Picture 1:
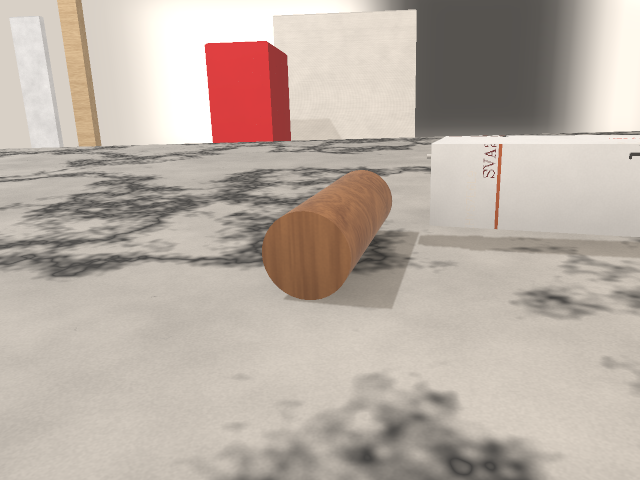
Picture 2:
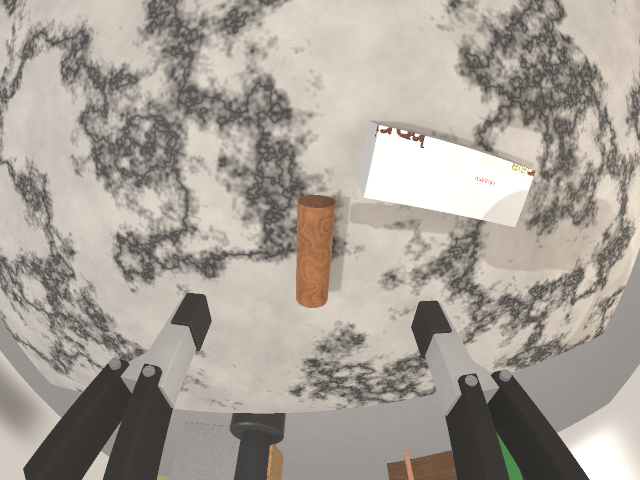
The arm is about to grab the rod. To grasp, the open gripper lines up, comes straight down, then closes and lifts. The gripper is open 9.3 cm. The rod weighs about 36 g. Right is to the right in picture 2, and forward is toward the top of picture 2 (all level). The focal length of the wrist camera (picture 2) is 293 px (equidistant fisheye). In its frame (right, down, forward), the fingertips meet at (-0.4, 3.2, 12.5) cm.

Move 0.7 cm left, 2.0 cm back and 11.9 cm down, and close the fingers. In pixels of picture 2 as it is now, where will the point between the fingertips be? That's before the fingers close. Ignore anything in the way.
(306, 233)

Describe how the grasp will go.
It's held firmly, and lifts cleanly.

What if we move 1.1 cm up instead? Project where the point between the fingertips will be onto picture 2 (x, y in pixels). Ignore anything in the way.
(311, 333)

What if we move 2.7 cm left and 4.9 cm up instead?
(225, 408)

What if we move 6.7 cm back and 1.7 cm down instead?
(314, 373)

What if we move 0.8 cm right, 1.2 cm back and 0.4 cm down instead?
(329, 327)

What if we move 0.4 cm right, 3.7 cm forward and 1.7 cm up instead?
(321, 262)

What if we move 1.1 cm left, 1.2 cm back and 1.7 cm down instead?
(291, 309)

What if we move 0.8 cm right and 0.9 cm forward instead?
(330, 298)
